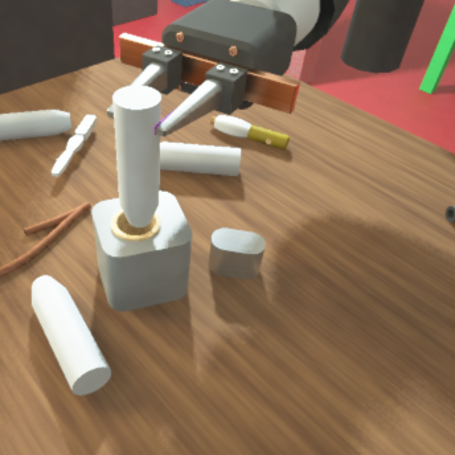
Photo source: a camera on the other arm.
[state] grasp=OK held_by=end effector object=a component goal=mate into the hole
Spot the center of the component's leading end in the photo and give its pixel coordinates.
[139, 219]
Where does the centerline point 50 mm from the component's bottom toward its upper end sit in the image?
[138, 147]
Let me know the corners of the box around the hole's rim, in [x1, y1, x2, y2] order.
[116, 209, 155, 234]
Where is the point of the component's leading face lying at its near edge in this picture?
[140, 227]
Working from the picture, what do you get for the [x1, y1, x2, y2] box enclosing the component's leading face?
[128, 212, 151, 227]
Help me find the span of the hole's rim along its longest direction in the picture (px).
38 px
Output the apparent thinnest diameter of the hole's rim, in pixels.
26 px
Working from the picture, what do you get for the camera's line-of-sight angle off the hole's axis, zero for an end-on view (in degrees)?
48°
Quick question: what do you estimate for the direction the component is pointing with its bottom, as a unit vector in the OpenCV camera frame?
[-0.02, 0.70, 0.71]
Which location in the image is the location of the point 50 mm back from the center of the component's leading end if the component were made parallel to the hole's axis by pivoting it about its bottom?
[138, 147]
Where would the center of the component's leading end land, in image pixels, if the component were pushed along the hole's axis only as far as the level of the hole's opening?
[139, 223]
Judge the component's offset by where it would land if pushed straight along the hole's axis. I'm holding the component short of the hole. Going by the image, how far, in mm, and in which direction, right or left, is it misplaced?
2.4 mm, right
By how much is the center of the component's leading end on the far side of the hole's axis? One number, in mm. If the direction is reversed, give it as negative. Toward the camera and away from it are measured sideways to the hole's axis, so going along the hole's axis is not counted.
-1.6
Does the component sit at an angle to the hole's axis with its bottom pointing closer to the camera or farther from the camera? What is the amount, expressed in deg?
0°
